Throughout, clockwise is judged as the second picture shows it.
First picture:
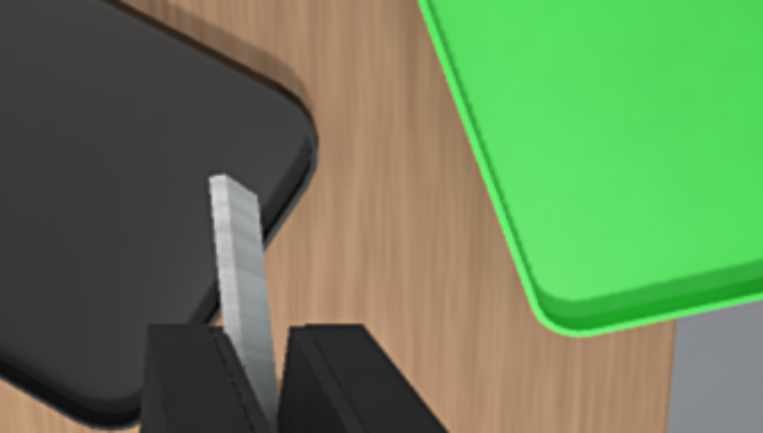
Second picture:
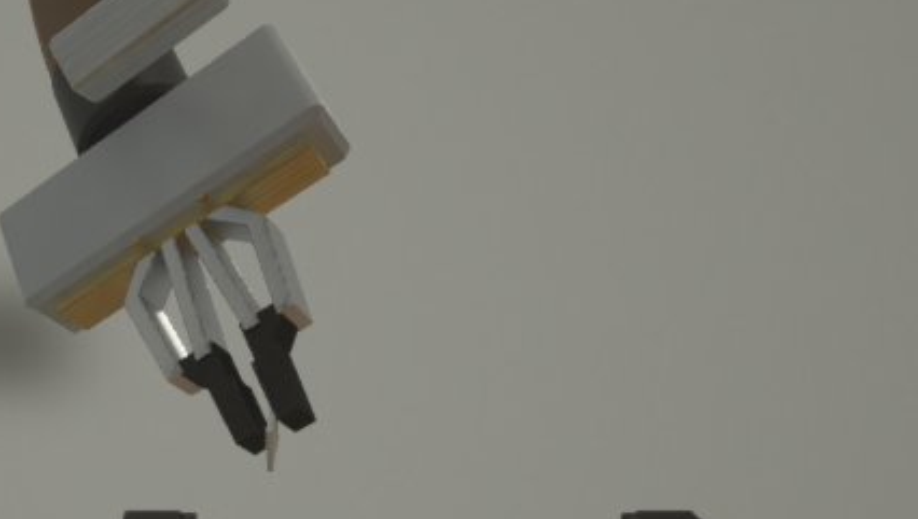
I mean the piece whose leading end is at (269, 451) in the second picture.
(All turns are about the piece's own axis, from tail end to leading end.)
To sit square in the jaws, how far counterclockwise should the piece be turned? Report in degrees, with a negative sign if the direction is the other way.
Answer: +31

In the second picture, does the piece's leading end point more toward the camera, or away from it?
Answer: toward
